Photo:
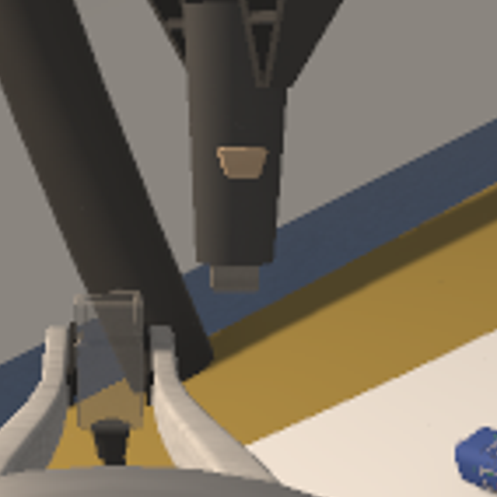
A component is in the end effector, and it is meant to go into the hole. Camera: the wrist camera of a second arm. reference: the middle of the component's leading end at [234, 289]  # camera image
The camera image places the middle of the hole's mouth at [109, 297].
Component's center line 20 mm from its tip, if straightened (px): [236, 175]
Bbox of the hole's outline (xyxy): [84, 294, 134, 301]
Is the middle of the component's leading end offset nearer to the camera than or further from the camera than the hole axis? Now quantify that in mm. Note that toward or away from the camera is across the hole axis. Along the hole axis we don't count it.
Hard to tell from this view: probably between 1 mm further and 11 mm further. A closer look or another angle would help.
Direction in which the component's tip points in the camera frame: [0.00, 0.97, 0.24]
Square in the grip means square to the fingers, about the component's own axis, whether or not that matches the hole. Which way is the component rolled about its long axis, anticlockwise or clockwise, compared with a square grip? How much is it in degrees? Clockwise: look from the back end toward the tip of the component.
Can't tell exactly from this view: probably between 53° clockwise and 18° clockwise. A closer look or another angle would help.
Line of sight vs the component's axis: 76°
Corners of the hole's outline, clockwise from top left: [84, 295], [133, 294], [134, 300], [84, 301]
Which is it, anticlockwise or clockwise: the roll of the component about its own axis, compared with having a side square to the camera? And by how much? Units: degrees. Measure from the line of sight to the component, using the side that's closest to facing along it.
Can't tell exactly from this view: probably between 14° clockwise and 22° anticlockwise. I'd look again from closer, or from another side.
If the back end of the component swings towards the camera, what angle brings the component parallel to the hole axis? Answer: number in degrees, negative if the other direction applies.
0
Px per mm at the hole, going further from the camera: 1.5
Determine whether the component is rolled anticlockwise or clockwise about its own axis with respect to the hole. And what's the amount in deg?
Can't tell exactly from this view: somewhere between 30° clockwise and 5° anticlockwise. A closer look or another angle would help.
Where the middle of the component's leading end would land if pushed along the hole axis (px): [234, 293]
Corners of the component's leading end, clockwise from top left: [210, 286], [254, 286], [257, 291], [213, 292]
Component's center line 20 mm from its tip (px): [236, 175]
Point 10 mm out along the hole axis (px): [108, 240]
